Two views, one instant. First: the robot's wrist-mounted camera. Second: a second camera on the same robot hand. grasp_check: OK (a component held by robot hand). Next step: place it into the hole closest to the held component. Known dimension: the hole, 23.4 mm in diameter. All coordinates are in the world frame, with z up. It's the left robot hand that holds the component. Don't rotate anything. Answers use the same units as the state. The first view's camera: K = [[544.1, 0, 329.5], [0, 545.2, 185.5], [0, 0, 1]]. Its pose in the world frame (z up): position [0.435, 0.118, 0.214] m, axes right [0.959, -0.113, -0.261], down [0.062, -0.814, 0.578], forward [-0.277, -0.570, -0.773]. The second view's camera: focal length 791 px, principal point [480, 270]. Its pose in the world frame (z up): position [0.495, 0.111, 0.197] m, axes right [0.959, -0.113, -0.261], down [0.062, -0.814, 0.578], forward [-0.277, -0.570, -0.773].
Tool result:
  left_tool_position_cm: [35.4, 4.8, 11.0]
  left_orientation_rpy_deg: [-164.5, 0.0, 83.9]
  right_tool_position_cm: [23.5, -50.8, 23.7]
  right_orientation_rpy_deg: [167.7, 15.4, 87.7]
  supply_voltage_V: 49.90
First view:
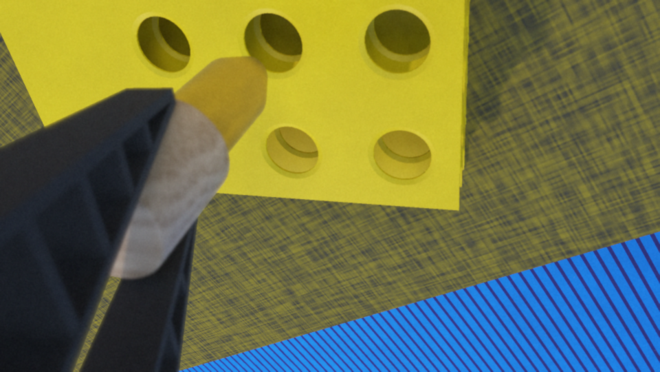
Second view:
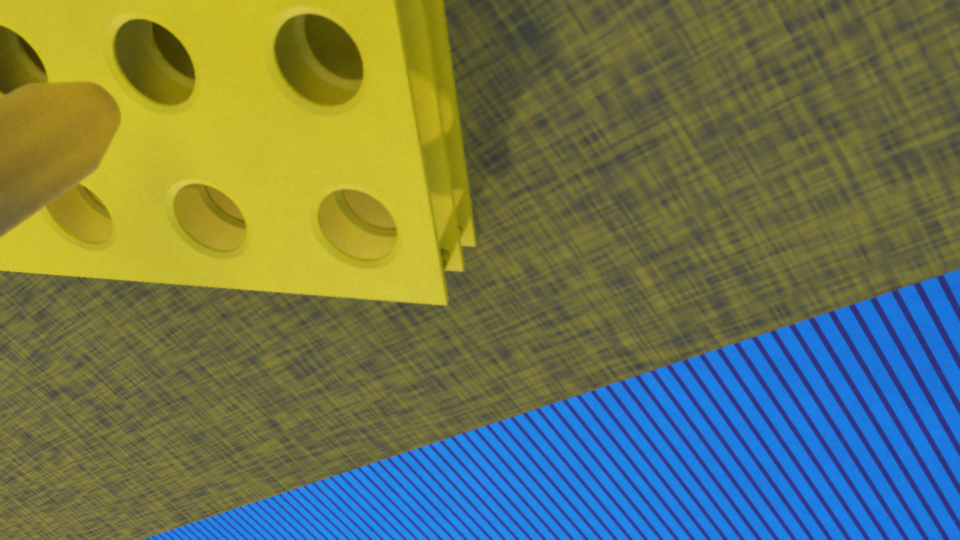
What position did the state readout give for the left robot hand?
[35.4, 4.8, 11.0]
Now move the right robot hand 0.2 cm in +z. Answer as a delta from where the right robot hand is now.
[0.0, 0.0, 0.2]
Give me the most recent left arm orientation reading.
[-164.5, 0.0, 83.9]
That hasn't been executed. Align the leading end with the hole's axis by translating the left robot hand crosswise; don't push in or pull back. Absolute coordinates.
[35.3, 4.9, 11.0]
